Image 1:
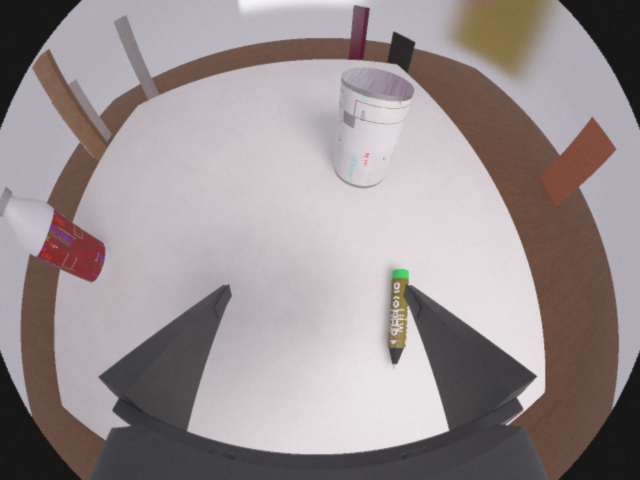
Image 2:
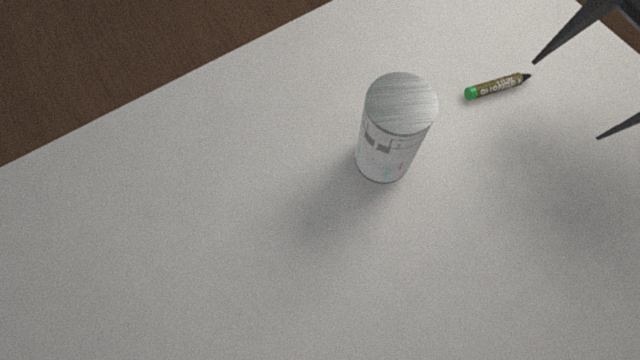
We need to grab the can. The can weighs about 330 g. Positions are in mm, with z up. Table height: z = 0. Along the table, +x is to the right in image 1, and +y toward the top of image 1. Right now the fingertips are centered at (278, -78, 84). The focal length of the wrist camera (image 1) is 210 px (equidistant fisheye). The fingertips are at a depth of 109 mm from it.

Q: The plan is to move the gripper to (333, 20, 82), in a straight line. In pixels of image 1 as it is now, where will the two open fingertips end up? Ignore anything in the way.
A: (327, 159) and (441, 169)

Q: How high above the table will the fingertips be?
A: 82 mm

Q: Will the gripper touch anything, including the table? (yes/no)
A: no

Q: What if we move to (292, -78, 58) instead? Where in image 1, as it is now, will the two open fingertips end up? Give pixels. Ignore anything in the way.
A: (265, 298) and (408, 295)

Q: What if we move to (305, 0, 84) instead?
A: (288, 177) and (420, 182)
